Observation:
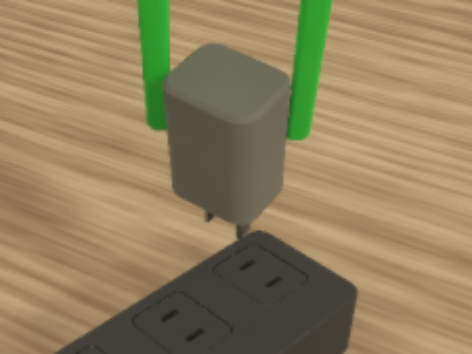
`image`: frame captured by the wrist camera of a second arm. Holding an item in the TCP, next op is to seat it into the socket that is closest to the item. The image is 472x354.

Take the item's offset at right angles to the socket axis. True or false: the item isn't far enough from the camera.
True
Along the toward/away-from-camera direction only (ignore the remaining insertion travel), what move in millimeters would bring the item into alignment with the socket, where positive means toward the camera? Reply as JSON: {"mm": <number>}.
{"mm": -3.0}
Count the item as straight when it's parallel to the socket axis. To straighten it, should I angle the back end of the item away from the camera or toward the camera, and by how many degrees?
Away from the camera, 11 degrees
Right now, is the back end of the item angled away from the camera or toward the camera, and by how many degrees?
Toward the camera, 11 degrees
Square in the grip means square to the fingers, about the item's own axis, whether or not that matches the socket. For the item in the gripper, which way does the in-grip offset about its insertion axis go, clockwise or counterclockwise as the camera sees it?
clockwise
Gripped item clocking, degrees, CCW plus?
-31°
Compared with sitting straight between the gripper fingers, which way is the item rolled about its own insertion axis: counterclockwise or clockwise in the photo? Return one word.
clockwise
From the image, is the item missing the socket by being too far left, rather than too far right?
Yes
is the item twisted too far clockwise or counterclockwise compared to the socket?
counterclockwise
